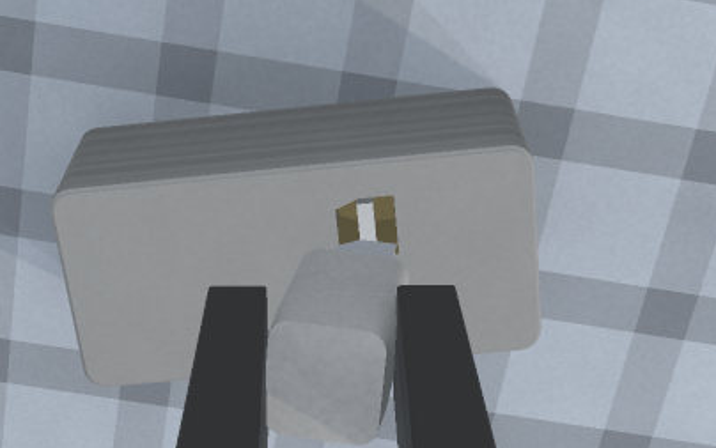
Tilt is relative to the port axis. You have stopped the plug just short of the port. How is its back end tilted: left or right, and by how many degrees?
Left, 8°
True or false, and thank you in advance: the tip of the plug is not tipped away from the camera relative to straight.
False
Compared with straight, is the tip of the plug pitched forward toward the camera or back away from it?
The tip is pitched back away from the camera.
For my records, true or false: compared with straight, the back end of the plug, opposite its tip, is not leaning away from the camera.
True
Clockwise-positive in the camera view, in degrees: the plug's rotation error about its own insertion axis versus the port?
10°
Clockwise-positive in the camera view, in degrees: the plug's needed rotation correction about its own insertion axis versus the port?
-10°
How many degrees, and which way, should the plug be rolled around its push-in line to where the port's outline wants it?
10° counterclockwise.
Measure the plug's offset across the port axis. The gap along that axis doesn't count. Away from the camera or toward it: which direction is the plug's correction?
Away from the camera.
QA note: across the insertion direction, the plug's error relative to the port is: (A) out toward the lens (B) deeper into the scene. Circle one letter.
A
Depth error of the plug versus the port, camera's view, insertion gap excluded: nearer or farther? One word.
nearer
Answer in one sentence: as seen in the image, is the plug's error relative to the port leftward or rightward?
Its error is leftward.
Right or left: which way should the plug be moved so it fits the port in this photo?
right
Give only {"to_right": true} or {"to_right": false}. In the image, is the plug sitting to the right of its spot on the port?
{"to_right": false}
